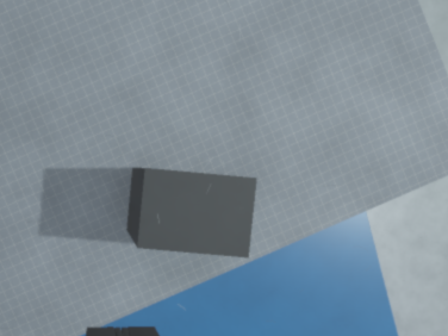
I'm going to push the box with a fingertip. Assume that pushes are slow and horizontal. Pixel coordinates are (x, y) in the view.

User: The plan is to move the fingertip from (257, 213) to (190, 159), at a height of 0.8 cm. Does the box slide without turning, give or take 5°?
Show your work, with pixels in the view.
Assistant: In the view, it goes mostly left.
The center of mass is at (183, 207). Projected to the push's height, it's at (174, 203).
The push's line passes above the center of mass.
Pushing left, above the center of mass, turns it counterclockwise.
Answer: No.
